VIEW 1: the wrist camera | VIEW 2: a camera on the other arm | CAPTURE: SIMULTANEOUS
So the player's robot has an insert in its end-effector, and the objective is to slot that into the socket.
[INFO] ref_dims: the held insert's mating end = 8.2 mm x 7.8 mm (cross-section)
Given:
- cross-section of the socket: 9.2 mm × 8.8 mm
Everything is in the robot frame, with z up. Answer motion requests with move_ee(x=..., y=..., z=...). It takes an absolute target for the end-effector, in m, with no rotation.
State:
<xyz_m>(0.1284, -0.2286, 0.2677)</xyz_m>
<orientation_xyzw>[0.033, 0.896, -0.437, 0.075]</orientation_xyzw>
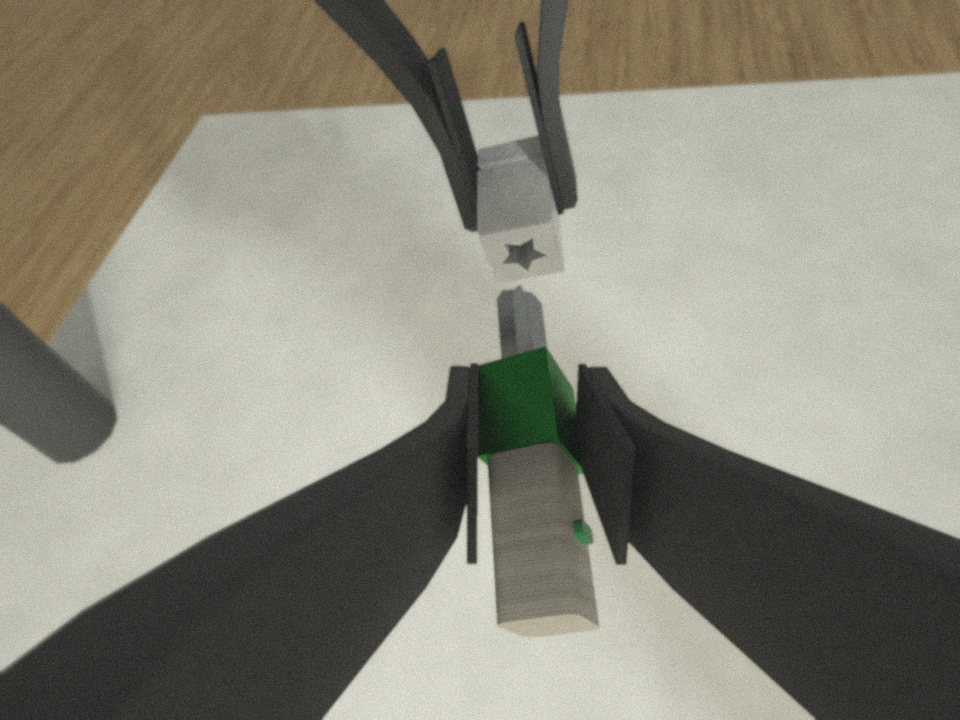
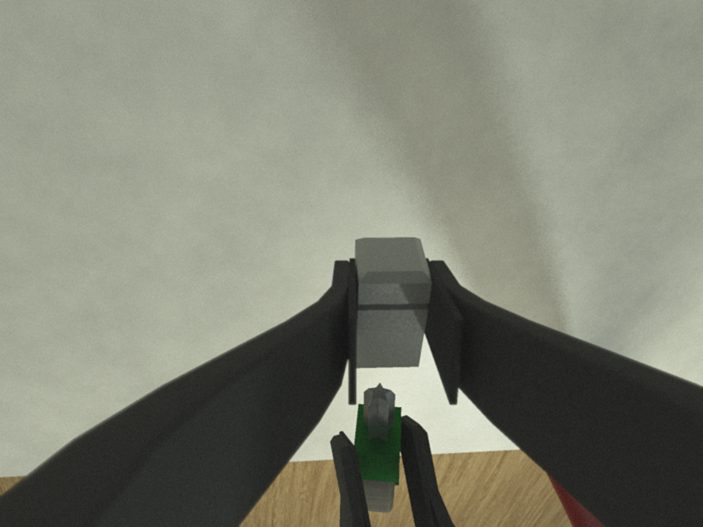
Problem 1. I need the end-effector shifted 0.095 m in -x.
move_ee(x=0.0334, y=-0.2286, z=0.2677)
